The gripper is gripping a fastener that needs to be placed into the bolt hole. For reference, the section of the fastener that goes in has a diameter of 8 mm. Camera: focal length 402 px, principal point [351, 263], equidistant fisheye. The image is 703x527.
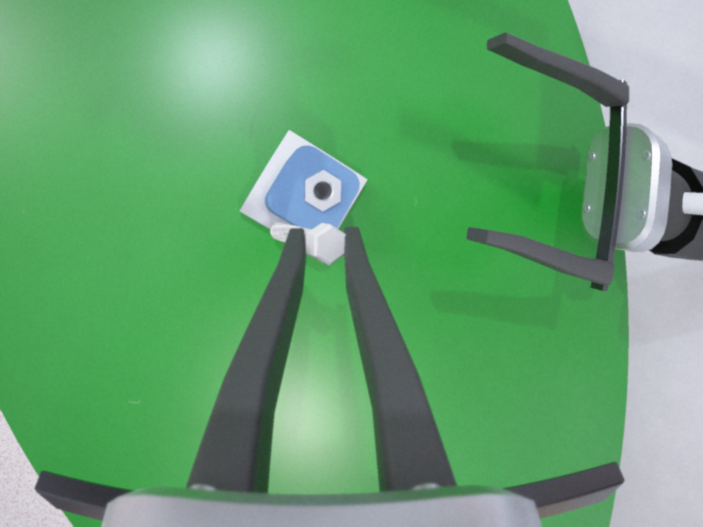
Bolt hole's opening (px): [323, 190]
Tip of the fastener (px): [278, 230]
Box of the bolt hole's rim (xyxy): [313, 181, 332, 199]
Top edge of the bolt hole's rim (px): [323, 181]
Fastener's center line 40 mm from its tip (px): [318, 241]
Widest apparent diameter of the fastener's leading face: 17 px
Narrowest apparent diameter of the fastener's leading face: 15 px
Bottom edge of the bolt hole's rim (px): [323, 200]
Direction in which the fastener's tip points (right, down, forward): [-0.53, -0.17, 0.83]
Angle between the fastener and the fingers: 37 degrees
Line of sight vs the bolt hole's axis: 11 degrees
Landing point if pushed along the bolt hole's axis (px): [277, 230]

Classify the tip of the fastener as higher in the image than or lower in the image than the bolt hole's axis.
Lower

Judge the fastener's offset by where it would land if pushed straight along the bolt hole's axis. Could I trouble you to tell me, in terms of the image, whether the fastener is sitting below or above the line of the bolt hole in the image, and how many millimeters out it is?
Below, 19 mm

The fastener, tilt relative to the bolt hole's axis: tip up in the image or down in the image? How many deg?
Up, 4 degrees

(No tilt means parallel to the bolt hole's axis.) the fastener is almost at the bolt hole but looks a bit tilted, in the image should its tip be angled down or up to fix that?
its tip should be angled down.
